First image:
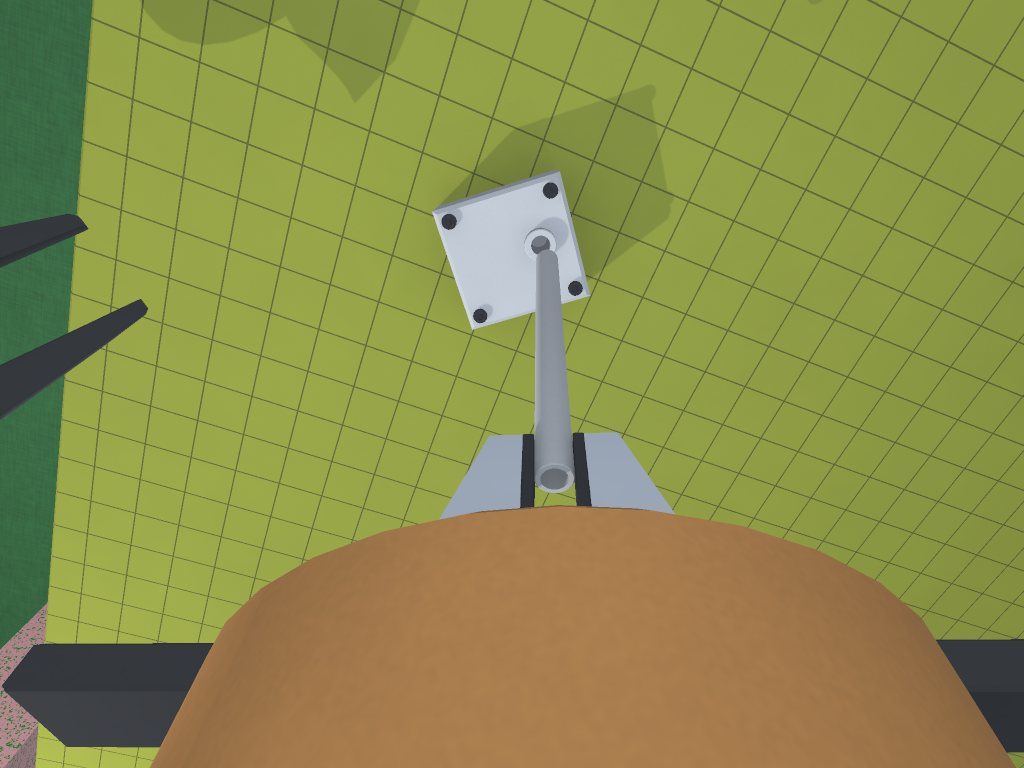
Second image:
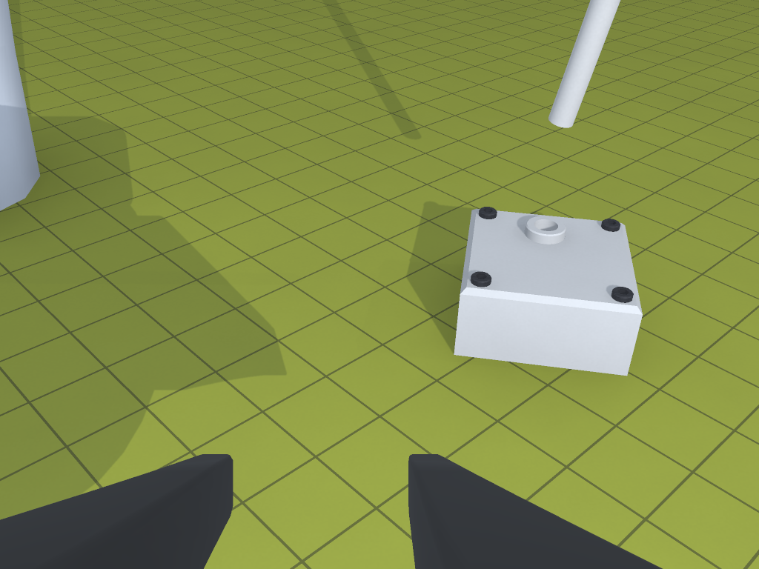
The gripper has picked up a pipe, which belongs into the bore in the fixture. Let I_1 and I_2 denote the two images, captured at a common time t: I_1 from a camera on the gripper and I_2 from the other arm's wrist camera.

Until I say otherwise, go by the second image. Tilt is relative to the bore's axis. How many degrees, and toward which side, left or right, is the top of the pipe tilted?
10 degrees, right
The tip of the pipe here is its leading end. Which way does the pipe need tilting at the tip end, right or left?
Right
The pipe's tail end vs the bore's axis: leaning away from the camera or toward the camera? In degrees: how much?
Toward, 5°
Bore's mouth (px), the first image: (540, 245)
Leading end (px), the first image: (546, 260)
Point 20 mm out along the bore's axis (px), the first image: (543, 254)
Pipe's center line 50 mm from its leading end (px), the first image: (549, 330)
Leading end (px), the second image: (560, 121)
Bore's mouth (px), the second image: (546, 225)
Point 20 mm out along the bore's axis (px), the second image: (555, 167)
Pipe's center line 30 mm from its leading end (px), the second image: (596, 24)
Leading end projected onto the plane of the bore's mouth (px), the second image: (544, 224)
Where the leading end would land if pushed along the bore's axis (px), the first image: (541, 243)
